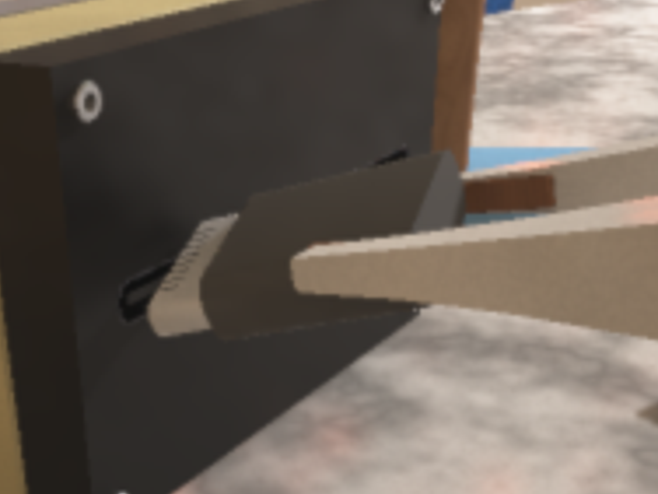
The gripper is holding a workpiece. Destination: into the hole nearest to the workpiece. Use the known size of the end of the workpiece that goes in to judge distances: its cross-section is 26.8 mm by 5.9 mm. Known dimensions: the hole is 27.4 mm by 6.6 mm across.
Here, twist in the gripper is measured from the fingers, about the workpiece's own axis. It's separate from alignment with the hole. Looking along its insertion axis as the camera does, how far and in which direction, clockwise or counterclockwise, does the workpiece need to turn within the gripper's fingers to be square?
It needs to turn 18° clockwise in the fingers.

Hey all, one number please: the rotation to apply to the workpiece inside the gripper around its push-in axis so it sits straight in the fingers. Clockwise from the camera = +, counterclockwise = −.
18°

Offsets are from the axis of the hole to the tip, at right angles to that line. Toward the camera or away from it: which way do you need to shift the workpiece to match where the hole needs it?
Away

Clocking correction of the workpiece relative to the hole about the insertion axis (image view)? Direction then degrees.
CW 17 deg

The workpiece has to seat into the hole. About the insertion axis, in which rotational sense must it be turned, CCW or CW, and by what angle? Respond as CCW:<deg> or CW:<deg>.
CW:17

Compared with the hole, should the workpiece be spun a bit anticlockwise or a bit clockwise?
clockwise

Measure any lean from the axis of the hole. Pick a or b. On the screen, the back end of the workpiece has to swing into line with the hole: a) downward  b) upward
a
